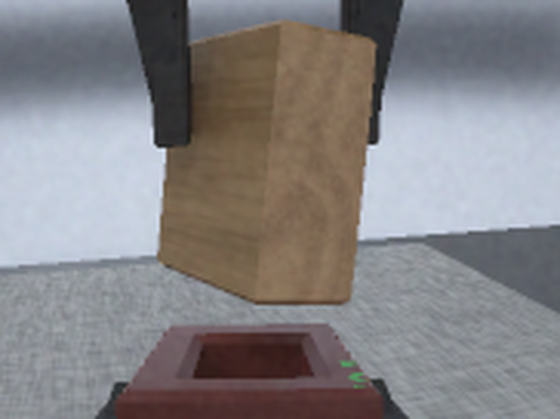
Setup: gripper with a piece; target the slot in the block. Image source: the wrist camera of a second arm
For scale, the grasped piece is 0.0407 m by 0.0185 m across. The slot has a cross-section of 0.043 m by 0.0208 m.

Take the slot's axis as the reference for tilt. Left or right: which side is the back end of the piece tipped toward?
Right
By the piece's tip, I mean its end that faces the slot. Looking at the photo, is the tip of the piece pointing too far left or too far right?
It's pointing too far left.
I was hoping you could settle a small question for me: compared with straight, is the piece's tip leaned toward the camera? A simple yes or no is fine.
No
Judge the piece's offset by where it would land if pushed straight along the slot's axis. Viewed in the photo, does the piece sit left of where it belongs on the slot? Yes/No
Yes
